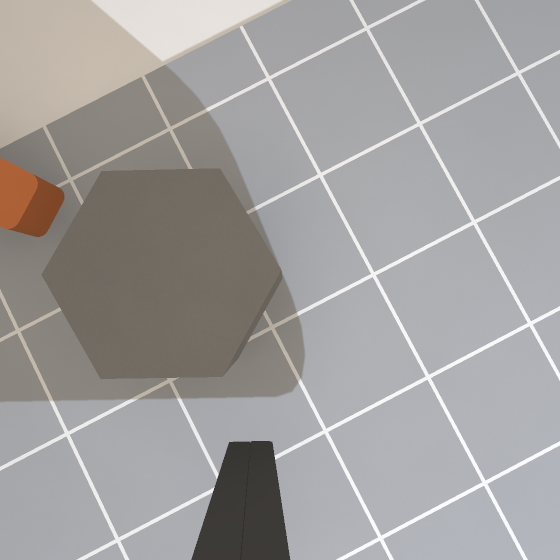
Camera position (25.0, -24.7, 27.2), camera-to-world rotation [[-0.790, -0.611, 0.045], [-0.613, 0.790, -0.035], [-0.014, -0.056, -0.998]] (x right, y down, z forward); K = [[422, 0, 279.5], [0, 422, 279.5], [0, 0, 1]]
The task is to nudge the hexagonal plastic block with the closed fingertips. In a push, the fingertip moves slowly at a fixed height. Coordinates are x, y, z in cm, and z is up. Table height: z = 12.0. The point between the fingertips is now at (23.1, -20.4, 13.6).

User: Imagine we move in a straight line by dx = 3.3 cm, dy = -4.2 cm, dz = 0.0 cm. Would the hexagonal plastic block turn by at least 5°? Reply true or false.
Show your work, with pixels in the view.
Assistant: The push goes from (251, 445) to (252, 278).
In the view, it goes mostly up.
The center of mass is at (178, 276).
The push's line passes right of the center of mass.
Pushing up, right of the center of mass, turns it counterclockwise.
Answer: true

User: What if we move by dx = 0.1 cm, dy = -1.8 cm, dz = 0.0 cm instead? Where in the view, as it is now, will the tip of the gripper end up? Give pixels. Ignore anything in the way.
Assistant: (283, 397)

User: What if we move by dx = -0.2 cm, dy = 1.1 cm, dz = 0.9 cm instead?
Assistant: (231, 489)

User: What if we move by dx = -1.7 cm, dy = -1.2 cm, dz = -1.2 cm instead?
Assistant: (313, 437)
